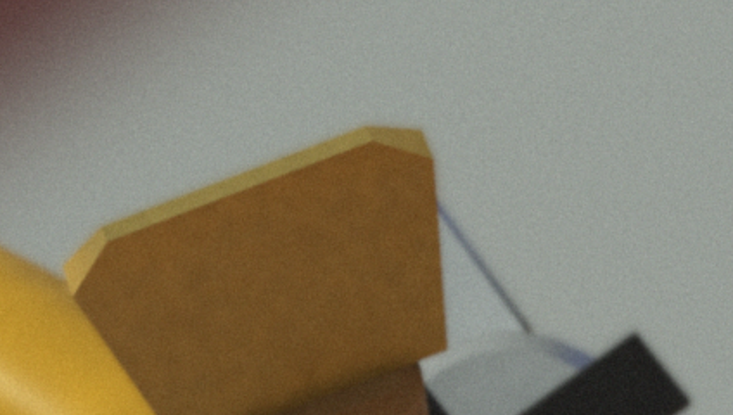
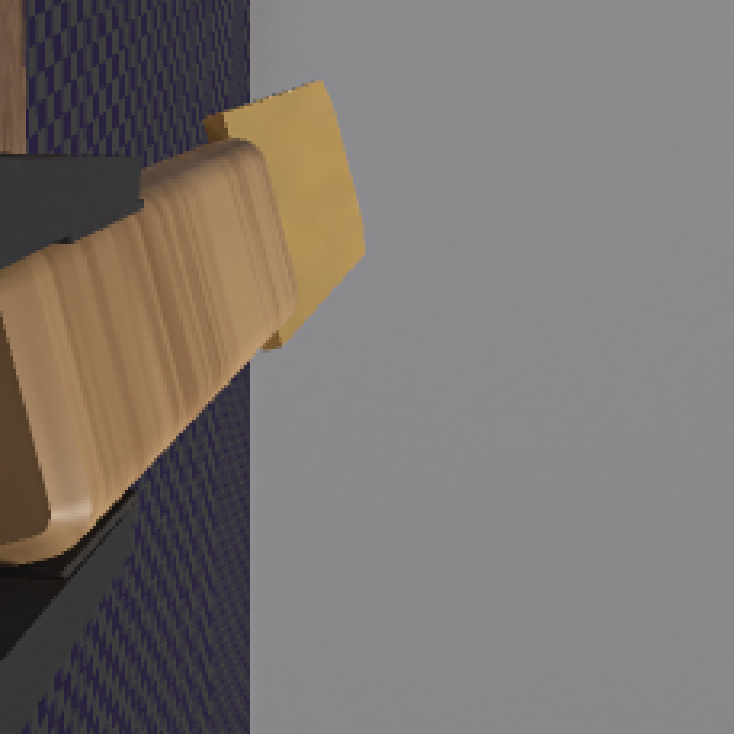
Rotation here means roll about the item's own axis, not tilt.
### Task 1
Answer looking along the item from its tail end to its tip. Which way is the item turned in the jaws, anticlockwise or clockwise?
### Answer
anticlockwise
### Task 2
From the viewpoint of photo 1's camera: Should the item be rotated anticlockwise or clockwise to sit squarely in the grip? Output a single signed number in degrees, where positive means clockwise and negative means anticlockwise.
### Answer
-16
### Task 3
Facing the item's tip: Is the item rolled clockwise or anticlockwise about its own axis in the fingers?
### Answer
clockwise
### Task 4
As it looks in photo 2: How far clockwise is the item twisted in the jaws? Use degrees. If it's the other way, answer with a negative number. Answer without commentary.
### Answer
-16
